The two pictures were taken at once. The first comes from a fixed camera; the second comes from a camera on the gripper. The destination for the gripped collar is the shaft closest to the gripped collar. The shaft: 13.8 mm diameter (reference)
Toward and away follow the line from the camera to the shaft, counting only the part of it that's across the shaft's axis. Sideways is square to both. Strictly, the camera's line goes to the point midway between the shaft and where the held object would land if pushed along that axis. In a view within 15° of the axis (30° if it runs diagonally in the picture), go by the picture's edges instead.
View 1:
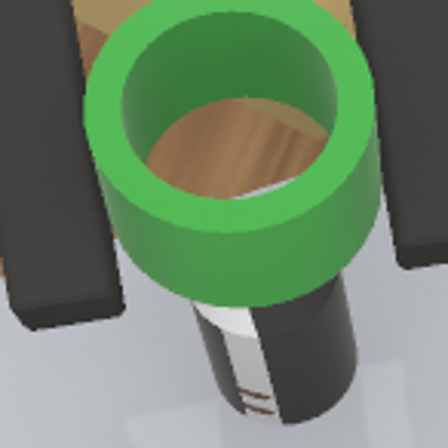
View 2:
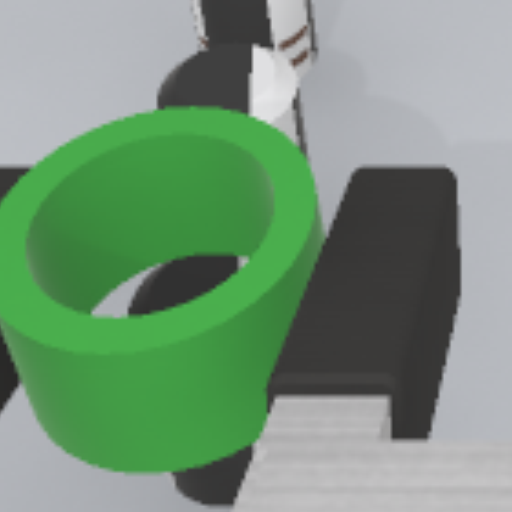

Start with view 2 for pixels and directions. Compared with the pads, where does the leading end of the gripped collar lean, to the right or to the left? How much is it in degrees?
0 deg
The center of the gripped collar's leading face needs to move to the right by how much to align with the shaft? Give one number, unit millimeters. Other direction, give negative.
+2.4
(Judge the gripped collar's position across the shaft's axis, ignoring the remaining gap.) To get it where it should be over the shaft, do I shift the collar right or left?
right
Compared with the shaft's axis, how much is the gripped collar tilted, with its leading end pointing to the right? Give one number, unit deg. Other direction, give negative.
+2
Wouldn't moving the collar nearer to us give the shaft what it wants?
No
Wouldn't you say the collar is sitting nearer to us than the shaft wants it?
Yes
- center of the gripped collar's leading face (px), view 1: [244, 186]
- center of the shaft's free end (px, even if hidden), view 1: [259, 257]
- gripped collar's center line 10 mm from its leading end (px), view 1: [234, 130]
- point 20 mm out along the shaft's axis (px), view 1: [230, 146]
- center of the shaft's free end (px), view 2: [207, 289]
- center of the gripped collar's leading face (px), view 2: [187, 340]
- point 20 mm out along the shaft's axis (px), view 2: [171, 118]
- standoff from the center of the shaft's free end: 1.4 mm
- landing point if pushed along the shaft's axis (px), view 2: [189, 351]
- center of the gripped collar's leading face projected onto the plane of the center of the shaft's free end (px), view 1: [246, 194]
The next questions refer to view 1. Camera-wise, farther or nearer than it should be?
Farther
